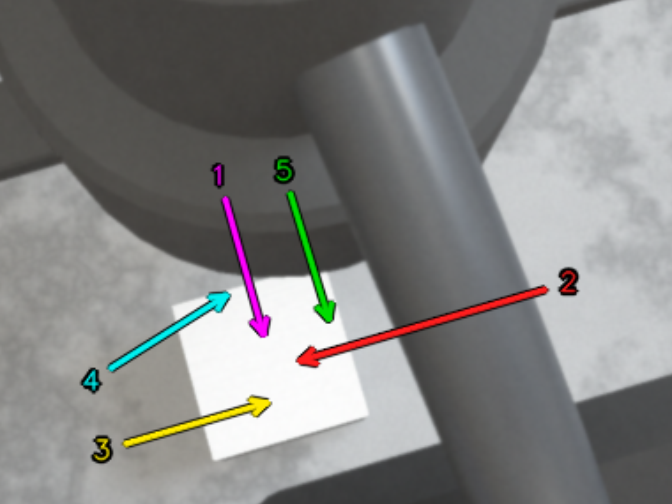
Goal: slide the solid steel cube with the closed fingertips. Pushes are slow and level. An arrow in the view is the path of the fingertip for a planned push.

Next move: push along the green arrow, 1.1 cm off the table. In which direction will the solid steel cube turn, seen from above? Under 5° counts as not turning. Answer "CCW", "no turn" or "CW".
CW

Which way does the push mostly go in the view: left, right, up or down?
down

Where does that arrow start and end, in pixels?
From [290, 193] to [328, 319]
